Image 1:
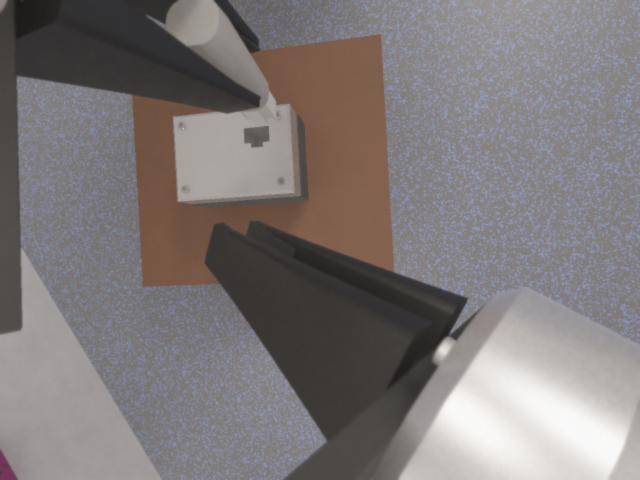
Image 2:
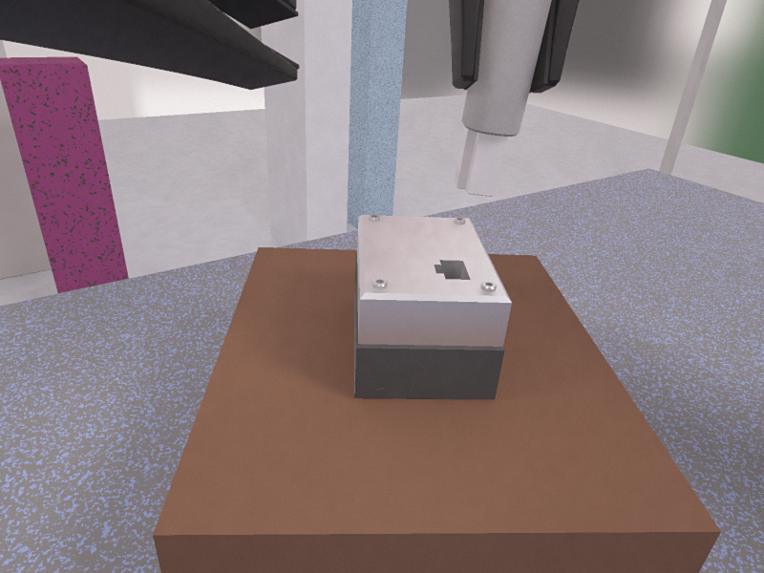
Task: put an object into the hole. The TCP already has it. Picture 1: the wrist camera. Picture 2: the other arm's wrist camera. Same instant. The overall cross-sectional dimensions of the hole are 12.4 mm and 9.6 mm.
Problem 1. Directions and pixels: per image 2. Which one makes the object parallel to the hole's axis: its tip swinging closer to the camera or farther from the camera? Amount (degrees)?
1 degree farther

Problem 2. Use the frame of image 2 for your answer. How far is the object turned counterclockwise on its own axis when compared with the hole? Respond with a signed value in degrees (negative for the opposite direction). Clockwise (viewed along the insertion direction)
-2

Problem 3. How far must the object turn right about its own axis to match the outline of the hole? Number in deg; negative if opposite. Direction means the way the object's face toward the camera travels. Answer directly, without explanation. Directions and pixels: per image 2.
2

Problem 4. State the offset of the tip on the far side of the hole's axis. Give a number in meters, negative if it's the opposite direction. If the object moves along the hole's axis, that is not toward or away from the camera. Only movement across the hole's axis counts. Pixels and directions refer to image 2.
-0.0116

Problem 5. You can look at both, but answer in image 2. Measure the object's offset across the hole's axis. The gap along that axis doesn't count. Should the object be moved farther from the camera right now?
Yes

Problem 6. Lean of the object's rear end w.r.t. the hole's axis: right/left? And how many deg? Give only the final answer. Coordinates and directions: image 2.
4 degrees right

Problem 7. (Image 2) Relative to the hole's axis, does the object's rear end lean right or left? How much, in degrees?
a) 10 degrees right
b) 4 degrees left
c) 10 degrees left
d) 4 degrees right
d
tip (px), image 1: [261, 111]
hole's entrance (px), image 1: [256, 134]
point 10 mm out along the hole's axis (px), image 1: [249, 128]
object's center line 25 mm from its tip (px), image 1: [237, 80]
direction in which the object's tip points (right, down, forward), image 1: [0.15, 0.06, 0.99]
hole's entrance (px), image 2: [454, 269]
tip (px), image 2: [476, 187]
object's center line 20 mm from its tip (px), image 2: [494, 107]
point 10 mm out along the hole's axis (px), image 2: [458, 239]
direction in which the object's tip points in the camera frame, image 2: [-0.12, 0.87, 0.47]
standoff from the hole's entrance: 0.0296 m
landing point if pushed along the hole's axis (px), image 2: [461, 289]
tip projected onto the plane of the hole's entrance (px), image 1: [281, 132]

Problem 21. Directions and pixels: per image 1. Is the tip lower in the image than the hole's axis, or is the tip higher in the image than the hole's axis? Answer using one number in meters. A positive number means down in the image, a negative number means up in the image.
-0.0008

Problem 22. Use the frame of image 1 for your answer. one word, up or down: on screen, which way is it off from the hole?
up

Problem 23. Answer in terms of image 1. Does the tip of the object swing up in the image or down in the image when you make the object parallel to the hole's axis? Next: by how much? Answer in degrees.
4 degrees up
